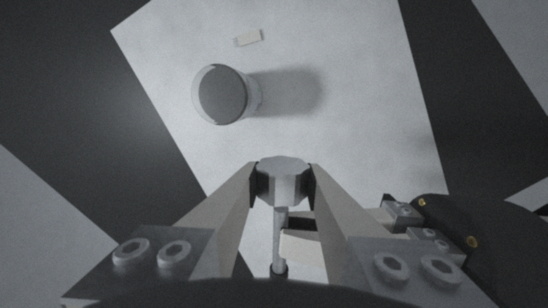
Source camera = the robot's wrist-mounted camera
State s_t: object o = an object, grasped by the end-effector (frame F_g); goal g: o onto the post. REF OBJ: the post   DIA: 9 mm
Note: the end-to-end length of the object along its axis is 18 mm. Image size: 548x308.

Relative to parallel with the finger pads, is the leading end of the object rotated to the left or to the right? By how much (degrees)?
0°
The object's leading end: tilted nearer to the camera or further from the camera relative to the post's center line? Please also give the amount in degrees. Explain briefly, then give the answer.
If it were straight, the object would be seen about 60° from end-on
It's seen about 60° from end-on
Its tail end leans 60 - 60 = 0°
=> 0°
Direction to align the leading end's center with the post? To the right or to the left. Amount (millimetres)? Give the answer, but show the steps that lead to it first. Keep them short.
Leading end at x=281, y=193, post at x=281, y=208
Gap along the axis ≈ 9.8 mm
Pushed straight on, it lands at x=281, y=208
Its miss has a component of 0.1 px to the left
Scale that way ≈ 1.72 px/mm
Offset = 0.1 / 1.72 = 0.1 mm
=> Right, 0.1 mm
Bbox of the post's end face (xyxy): [273, 203, 288, 212]
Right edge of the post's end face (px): x=288, y=208
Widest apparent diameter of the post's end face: 15 px
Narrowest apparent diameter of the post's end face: 9 px
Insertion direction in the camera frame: [-0.02, 0.95, 0.31]
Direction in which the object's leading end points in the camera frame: [-0.02, 0.95, 0.32]
